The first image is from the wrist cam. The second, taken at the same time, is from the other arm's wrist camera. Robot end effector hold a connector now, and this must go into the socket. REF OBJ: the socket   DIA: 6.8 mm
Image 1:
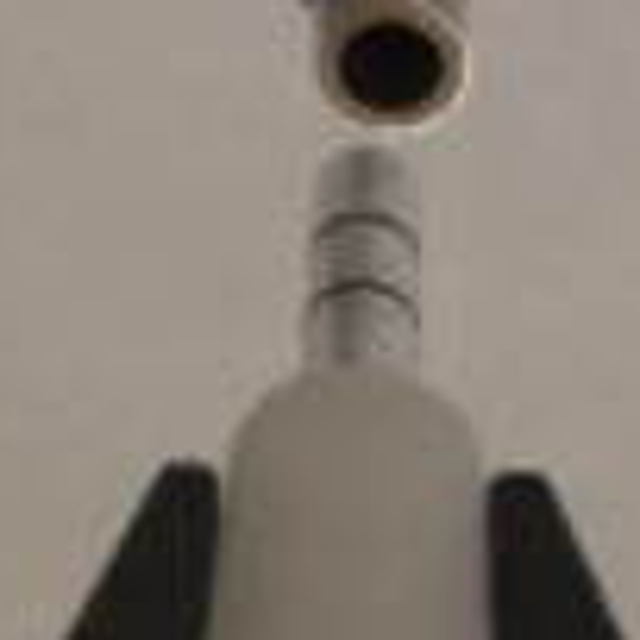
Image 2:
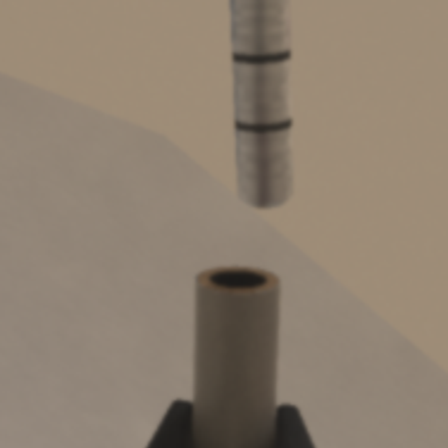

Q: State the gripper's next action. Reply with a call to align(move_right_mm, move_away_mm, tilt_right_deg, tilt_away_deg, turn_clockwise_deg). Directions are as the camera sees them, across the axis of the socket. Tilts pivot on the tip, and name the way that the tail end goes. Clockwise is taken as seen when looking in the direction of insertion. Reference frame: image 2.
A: align(-2.8, -1.7, 4, 5, 0)
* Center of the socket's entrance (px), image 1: (390, 66)
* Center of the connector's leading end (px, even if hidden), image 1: (366, 186)
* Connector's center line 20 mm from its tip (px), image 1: (359, 365)
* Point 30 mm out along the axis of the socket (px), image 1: (384, 366)
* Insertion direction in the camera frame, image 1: [0.03, -0.50, 0.87]
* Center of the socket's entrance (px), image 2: (238, 279)
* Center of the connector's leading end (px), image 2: (265, 202)
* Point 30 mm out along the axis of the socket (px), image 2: (246, 14)
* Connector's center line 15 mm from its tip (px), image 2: (261, 72)
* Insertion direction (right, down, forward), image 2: [-0.02, 0.96, 0.26]
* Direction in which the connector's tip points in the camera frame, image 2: [0.05, 0.94, 0.34]
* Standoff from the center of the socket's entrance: 8.9 mm
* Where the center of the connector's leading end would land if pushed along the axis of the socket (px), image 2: (262, 275)
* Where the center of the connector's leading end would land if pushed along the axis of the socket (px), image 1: (369, 107)
